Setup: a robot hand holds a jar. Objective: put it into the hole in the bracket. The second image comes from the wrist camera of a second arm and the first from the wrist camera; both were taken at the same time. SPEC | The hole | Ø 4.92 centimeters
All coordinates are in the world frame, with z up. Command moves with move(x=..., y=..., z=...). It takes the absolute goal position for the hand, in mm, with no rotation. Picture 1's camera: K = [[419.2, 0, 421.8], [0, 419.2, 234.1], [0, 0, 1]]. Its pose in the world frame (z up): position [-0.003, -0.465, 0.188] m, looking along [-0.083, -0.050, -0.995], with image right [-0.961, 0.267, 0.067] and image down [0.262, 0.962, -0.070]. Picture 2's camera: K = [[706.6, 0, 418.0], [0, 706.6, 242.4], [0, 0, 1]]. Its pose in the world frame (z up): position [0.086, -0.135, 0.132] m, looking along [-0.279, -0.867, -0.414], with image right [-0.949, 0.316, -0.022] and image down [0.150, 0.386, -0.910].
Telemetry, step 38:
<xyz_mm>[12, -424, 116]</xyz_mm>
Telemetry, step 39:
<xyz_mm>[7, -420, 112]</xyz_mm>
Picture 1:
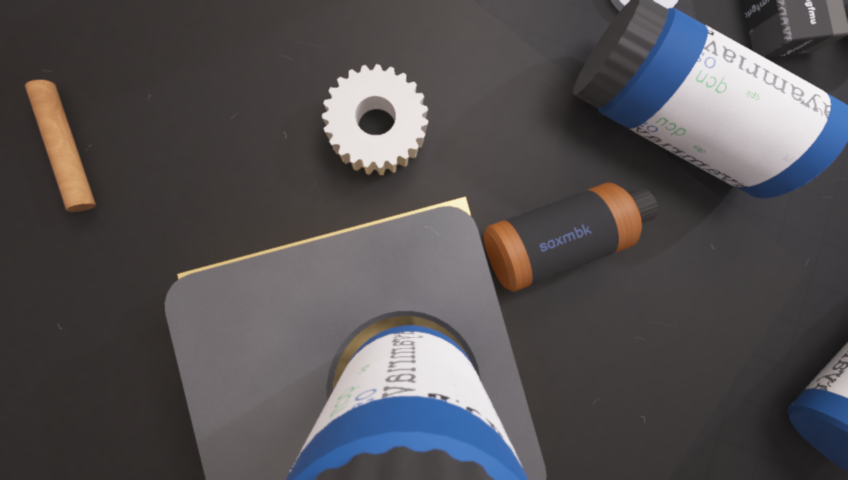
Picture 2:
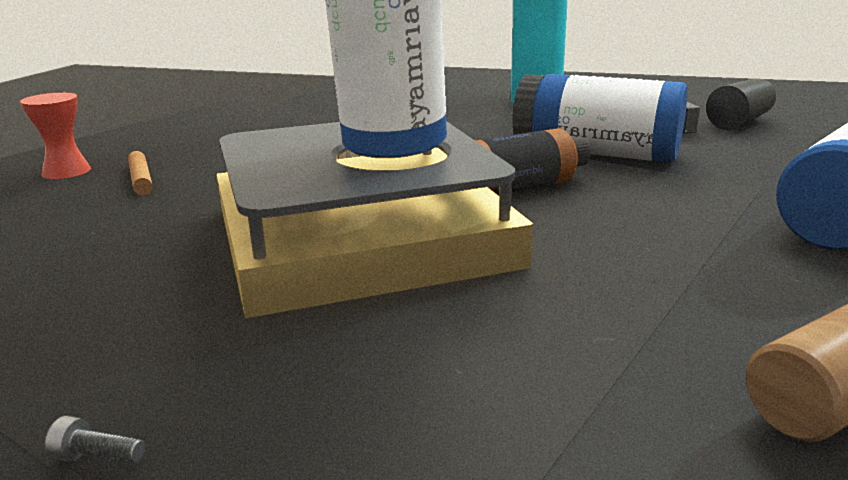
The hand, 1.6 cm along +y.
move(x=7, y=-404, z=112)
